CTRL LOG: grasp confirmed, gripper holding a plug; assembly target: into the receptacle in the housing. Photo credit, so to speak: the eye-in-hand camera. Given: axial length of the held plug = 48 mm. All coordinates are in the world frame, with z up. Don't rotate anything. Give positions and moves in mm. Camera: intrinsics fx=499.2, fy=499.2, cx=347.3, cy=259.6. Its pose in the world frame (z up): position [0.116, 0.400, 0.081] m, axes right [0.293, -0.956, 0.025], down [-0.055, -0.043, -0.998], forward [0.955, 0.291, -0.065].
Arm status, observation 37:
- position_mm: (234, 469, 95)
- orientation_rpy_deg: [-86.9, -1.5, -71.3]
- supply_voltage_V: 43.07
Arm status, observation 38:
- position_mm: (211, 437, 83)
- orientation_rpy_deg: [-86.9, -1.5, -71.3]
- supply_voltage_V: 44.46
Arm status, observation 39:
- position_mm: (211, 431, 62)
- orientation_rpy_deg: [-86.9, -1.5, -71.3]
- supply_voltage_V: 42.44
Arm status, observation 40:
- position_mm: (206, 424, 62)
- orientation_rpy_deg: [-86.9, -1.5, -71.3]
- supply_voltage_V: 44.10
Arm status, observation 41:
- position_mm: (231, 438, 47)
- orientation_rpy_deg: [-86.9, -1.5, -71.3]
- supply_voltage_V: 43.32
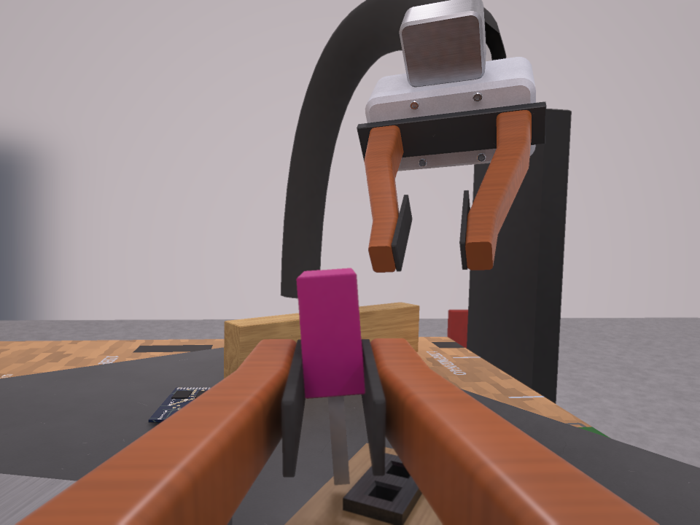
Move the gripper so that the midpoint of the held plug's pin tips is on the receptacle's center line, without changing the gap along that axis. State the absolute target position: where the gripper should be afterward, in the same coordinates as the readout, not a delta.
(238, 427, 47)

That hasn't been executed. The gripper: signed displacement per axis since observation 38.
(20, 1, -36)

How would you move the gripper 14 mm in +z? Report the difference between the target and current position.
(0, 0, 14)
